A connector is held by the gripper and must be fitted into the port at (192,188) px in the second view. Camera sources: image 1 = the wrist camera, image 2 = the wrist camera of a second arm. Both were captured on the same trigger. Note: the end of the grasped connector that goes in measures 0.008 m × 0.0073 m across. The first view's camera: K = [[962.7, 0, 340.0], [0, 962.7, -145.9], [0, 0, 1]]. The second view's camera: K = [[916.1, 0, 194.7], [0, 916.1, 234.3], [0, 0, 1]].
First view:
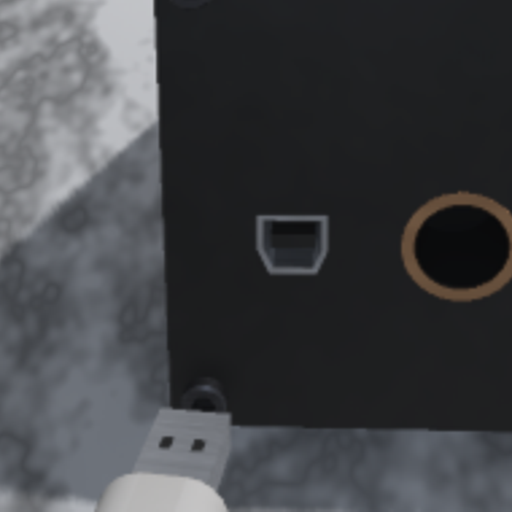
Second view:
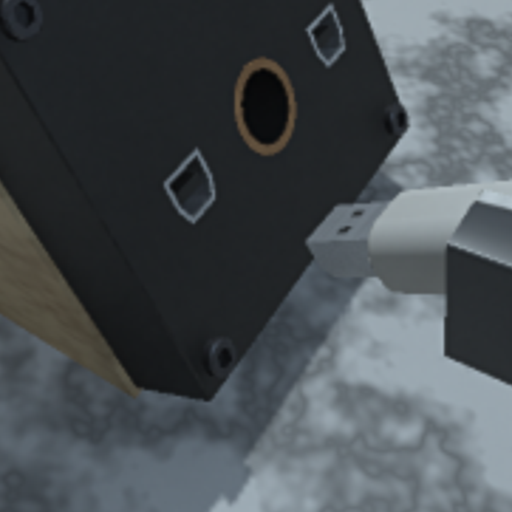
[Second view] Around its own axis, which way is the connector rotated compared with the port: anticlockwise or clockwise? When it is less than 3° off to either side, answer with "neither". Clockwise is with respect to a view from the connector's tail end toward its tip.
neither

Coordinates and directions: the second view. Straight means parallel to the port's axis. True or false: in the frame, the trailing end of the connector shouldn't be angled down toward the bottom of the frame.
False

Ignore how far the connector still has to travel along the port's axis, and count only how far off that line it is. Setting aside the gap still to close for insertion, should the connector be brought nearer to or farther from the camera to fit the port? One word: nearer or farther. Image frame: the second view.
farther

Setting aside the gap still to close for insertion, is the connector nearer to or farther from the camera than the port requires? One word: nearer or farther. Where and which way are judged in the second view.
nearer

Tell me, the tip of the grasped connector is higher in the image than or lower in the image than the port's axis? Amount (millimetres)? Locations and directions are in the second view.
lower, 8.4 mm

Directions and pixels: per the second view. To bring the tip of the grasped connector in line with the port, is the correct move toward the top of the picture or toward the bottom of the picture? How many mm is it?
up, 8.4 mm

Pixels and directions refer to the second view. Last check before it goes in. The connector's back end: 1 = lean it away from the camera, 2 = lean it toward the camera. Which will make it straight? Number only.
1
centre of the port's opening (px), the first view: (292, 244)
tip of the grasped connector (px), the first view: (195, 440)
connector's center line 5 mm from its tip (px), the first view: (183, 471)
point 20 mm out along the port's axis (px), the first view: (280, 343)
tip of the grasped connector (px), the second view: (332, 244)
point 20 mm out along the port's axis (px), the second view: (288, 186)
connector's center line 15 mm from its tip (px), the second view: (419, 240)
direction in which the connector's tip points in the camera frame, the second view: [-0.61, 0.04, 0.79]
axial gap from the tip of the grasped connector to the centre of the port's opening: 31.1 mm
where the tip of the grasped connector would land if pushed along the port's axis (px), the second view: (173, 240)
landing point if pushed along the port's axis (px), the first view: (232, 266)

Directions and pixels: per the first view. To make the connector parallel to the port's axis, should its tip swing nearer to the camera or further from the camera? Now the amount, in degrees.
nearer, 7°

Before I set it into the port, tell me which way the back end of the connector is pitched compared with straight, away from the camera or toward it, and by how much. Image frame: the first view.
Toward the camera by 7°
